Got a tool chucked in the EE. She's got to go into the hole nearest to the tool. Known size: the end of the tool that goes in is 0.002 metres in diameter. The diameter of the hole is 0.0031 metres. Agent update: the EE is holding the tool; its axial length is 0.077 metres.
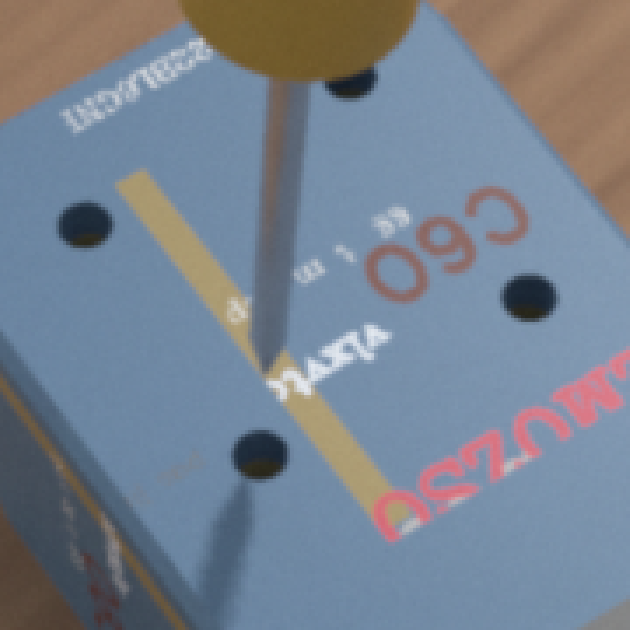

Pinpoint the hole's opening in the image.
[260, 455]
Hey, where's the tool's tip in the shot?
[265, 373]
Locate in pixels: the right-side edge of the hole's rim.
[289, 453]
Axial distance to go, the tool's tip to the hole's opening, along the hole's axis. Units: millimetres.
4 mm
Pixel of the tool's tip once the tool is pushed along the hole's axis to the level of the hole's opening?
[268, 418]
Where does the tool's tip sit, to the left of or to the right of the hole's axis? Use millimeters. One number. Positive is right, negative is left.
1
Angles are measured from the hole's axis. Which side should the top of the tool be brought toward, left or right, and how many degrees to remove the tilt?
Left, 5°
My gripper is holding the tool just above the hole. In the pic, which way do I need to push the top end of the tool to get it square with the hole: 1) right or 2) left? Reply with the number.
2
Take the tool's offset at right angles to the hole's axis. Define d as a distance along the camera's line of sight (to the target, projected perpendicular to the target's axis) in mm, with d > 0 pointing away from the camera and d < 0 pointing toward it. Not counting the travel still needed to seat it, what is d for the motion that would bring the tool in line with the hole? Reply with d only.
-2
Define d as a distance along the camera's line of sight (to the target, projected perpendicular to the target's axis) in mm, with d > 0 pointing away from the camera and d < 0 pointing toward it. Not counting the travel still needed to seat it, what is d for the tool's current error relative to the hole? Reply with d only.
2
